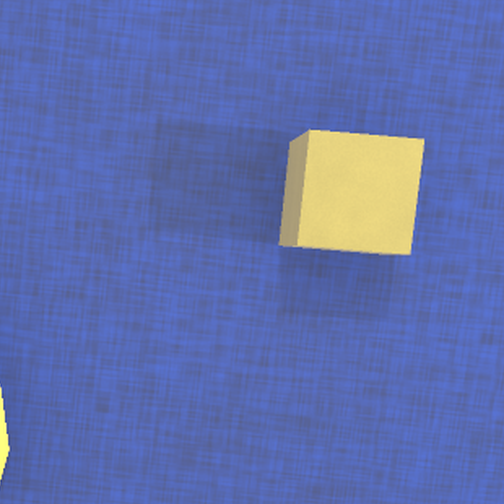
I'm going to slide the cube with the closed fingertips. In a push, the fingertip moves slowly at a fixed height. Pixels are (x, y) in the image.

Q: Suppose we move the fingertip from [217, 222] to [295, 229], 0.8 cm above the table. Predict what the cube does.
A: It slides, and turns counterclockwise by about 15° (seen from above).
